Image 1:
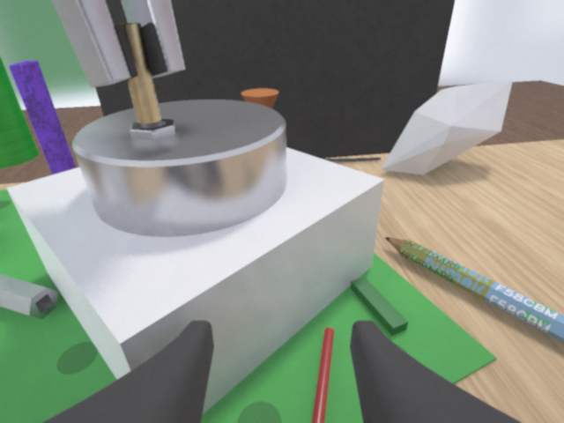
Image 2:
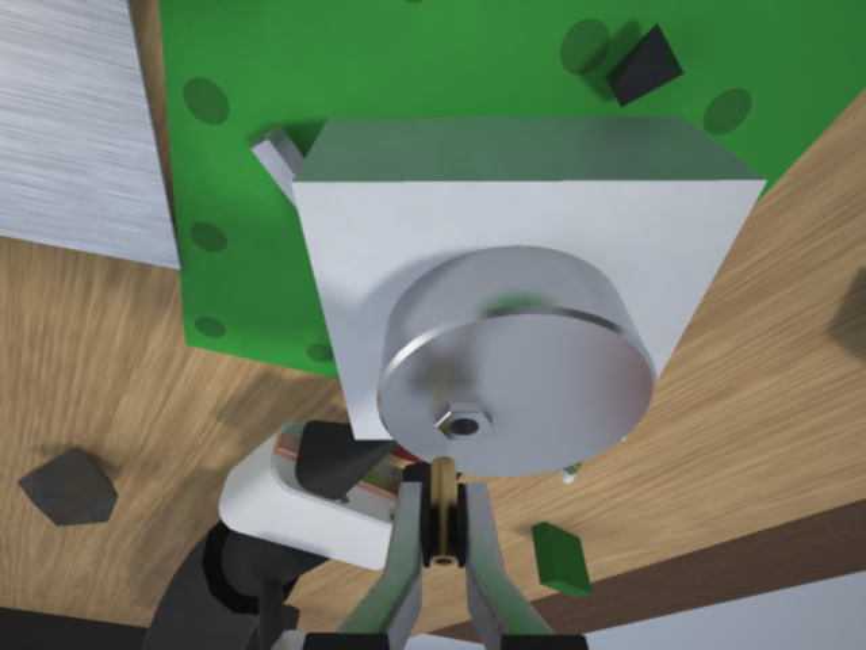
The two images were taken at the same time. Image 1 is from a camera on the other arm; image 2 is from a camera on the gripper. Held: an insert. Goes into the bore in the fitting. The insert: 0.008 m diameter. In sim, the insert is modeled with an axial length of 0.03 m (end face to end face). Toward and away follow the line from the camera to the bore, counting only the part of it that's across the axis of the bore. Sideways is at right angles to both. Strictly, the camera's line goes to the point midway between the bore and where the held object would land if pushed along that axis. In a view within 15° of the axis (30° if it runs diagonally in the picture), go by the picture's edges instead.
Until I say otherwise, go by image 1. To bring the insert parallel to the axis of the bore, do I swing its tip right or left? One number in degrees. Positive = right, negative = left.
-0.6
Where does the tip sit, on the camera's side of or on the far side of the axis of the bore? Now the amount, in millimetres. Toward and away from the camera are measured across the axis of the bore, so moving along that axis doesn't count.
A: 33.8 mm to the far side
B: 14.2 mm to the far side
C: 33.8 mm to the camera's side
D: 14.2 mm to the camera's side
D
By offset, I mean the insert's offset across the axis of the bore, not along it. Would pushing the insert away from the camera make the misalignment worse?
No
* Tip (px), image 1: (149, 120)
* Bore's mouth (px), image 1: (152, 124)
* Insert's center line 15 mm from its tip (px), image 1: (138, 74)
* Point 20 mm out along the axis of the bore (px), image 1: (140, 69)
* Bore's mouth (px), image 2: (464, 427)
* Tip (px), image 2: (443, 462)
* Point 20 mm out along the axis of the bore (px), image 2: (467, 487)
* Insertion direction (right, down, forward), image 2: [0.01, -0.68, 0.73]
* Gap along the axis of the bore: 5.4 mm
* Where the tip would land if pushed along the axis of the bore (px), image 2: (443, 448)
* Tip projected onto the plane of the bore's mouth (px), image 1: (152, 135)
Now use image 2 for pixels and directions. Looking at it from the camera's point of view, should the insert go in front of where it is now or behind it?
front
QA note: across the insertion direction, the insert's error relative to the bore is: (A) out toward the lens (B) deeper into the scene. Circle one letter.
B
